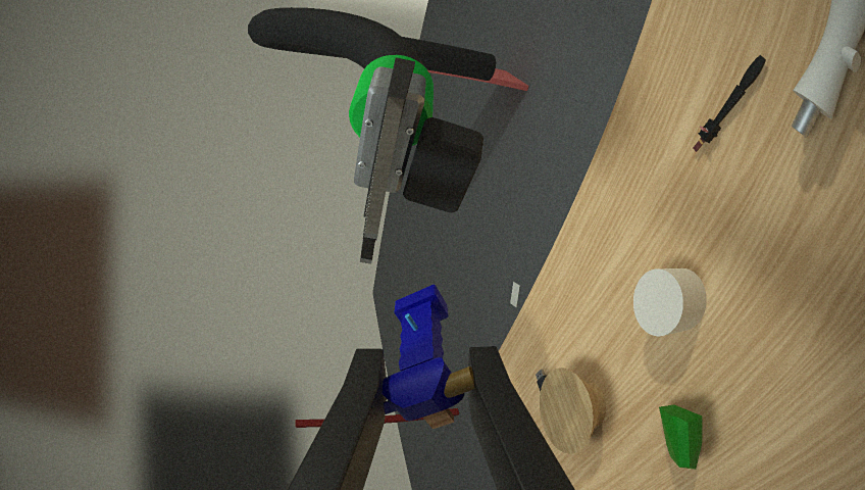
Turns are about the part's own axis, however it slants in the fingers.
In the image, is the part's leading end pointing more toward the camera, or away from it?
away
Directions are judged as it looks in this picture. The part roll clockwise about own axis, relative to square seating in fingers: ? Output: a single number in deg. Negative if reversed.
-26
